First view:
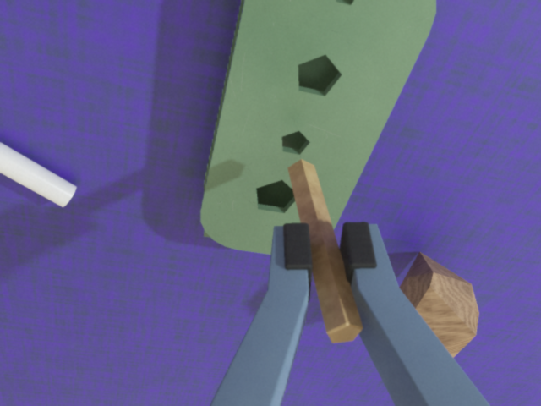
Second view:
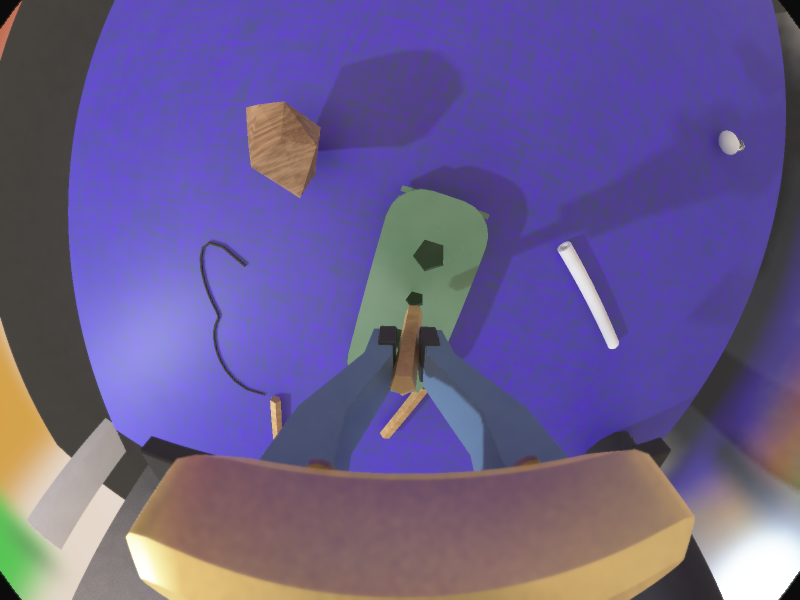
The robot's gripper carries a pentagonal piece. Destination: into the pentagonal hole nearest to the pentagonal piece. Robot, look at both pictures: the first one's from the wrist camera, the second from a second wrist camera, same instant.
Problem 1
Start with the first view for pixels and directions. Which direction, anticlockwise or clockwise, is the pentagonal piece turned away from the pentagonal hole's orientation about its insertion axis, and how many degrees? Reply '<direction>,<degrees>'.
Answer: anticlockwise,14.9

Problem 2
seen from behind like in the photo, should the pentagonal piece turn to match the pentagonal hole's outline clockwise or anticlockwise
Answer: clockwise

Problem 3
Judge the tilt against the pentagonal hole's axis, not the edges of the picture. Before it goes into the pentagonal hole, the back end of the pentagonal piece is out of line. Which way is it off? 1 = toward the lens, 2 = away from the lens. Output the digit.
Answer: 2

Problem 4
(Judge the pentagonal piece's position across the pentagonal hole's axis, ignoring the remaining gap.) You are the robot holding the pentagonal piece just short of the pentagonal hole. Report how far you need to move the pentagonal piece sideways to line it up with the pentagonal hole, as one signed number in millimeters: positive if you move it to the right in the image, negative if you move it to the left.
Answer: -0.9 mm

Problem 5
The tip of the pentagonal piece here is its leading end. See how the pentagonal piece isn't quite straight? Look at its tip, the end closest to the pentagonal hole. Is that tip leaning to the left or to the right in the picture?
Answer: Left

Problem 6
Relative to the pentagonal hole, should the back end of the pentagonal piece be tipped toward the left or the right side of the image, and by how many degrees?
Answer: Toward the left side, 5.2 degrees

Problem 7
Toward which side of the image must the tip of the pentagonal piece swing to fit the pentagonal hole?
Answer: Right
